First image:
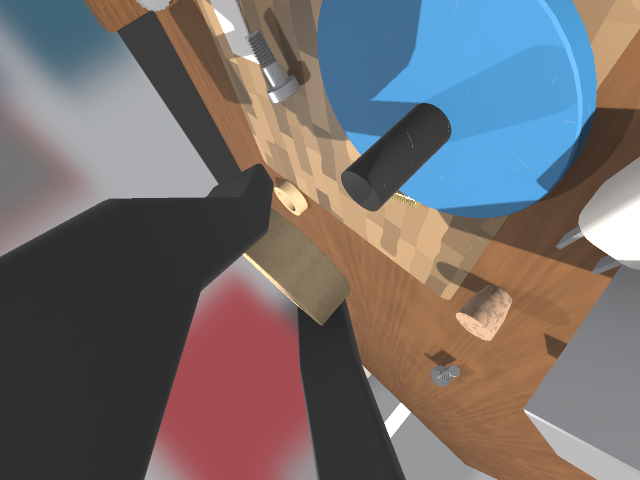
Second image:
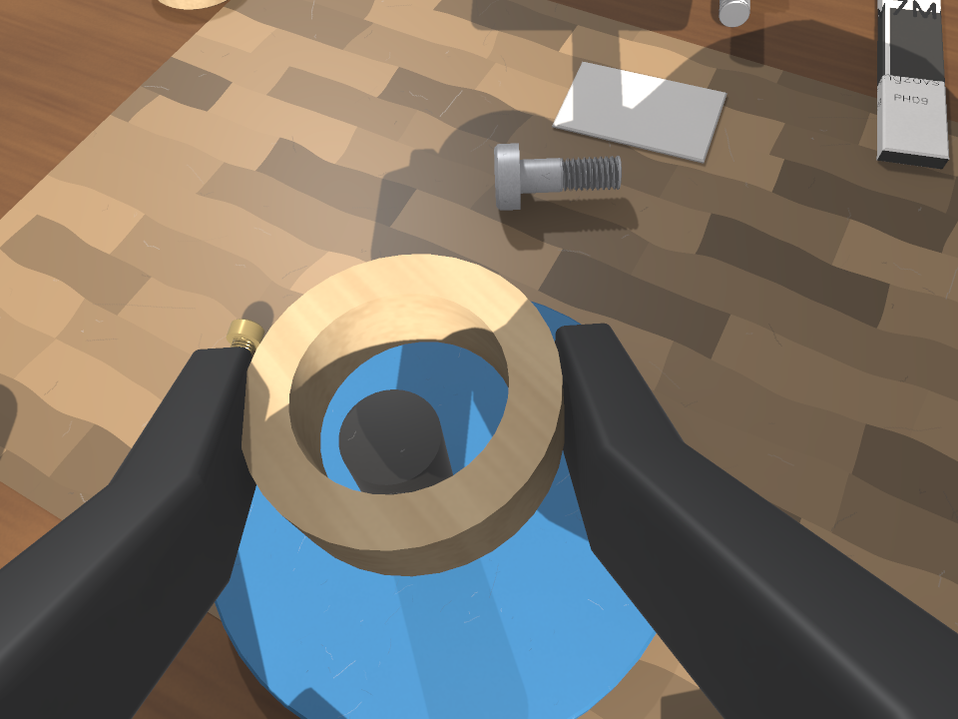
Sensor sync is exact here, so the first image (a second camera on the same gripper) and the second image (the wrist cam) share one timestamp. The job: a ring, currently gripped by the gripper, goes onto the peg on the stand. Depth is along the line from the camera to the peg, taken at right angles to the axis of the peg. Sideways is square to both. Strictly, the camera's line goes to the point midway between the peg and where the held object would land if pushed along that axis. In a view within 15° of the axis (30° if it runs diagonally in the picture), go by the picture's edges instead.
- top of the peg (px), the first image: (359, 191)
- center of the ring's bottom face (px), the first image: (299, 247)
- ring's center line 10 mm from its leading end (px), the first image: (275, 272)
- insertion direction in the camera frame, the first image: [0.70, -0.67, 0.25]
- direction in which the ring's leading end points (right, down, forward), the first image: [0.66, -0.72, 0.21]
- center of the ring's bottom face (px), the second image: (417, 428)
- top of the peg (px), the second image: (389, 435)
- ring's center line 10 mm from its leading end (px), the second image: (401, 395)
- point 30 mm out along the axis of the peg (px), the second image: (357, 354)
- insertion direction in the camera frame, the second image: [0.05, 0.48, 0.87]
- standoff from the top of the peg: 34.0 mm
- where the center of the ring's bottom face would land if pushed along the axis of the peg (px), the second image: (443, 508)
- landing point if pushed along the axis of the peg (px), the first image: (375, 174)

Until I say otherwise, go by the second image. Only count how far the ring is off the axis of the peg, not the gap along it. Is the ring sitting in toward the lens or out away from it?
in
